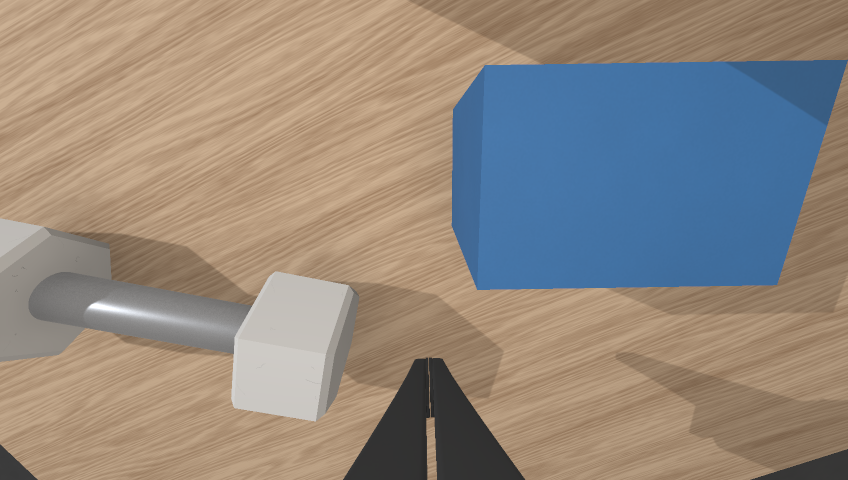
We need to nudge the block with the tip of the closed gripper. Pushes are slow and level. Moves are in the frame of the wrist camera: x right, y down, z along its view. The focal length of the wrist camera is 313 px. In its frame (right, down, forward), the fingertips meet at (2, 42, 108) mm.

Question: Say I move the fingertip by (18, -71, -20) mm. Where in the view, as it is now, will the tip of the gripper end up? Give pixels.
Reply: (492, 139)

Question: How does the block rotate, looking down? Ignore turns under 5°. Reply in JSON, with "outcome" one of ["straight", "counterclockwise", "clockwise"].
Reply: {"outcome": "clockwise"}

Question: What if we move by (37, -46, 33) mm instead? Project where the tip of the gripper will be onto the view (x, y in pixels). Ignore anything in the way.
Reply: (509, 232)

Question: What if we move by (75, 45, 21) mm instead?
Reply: (609, 451)

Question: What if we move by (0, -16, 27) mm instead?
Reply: (427, 302)
